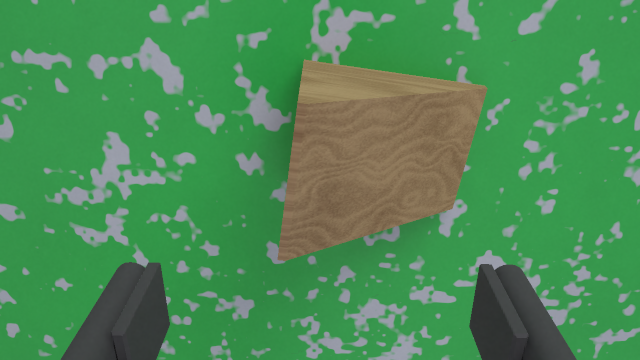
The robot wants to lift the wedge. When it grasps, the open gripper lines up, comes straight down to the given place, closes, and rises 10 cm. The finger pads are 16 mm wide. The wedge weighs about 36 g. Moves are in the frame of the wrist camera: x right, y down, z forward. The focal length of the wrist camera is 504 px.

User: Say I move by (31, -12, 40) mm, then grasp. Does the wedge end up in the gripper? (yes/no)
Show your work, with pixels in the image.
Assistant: Open fingertips: (319, 218) and (539, 219)
Their height above the table: 30 mm
Way in: a finger hits the wedge at (289, 227).
Answer: no

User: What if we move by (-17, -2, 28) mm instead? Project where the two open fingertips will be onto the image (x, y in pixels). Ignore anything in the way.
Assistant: (133, 261) and (374, 263)

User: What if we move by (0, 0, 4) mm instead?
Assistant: (172, 288) and (467, 290)

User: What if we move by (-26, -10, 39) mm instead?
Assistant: (115, 225) and (338, 227)

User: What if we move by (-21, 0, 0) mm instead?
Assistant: (61, 293) and (368, 295)

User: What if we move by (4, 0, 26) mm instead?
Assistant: (215, 270) and (459, 271)

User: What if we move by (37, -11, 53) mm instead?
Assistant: (340, 218) and (542, 219)
